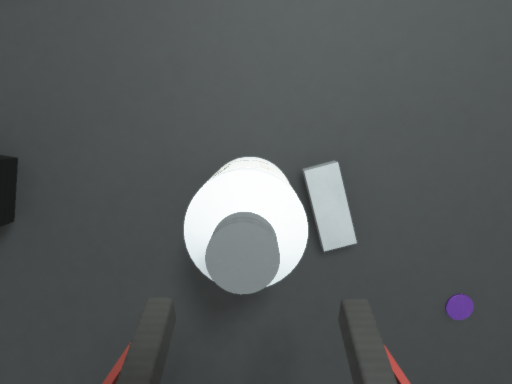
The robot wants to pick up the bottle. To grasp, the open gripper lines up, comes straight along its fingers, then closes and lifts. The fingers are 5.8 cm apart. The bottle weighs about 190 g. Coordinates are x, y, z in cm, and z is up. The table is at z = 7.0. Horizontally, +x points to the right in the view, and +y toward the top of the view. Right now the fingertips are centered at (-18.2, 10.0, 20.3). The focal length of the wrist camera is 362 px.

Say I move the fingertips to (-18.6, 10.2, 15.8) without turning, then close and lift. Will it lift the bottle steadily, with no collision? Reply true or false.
false

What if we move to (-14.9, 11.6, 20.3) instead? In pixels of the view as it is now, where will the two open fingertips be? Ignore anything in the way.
(268, 266) and (436, 267)

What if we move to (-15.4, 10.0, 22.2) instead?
(253, 340) and (446, 341)
